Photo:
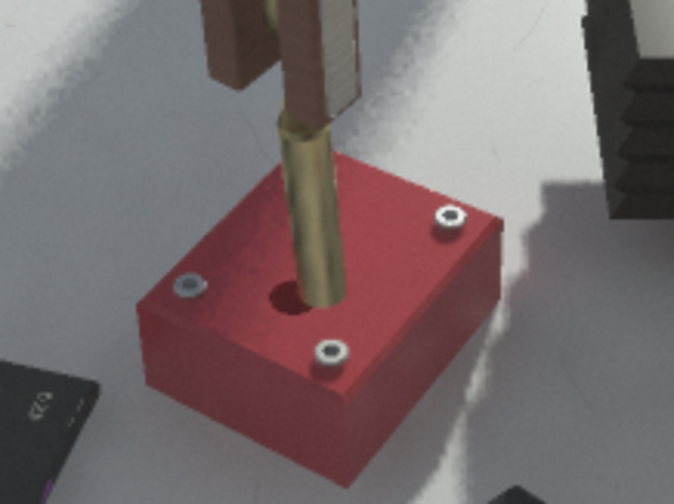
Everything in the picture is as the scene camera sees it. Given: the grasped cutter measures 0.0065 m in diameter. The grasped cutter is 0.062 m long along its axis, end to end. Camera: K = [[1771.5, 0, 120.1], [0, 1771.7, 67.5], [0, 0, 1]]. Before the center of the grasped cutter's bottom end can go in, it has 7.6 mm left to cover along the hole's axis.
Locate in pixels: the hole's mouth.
x=293, y=297

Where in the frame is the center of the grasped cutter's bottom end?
x=323, y=294

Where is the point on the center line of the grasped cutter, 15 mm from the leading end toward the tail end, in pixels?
x=313, y=205

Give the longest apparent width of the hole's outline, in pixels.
49

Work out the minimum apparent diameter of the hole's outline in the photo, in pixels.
35

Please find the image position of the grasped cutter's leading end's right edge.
x=343, y=293

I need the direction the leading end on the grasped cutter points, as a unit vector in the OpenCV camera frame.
[0.15, 0.83, 0.54]

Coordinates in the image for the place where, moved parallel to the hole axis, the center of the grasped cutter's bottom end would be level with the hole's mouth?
x=325, y=335

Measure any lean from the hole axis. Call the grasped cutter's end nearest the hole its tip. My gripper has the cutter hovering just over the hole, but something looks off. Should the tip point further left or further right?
Further left.

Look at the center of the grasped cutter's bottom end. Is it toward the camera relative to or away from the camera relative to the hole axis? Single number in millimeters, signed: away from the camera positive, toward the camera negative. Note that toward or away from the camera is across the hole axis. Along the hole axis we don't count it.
-7

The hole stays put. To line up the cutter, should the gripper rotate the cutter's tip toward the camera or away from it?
Rotate the tip 4° away from the camera.

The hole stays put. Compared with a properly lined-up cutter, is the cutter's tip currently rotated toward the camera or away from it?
The tip is rotated 4° toward the camera.

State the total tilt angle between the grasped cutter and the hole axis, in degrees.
5
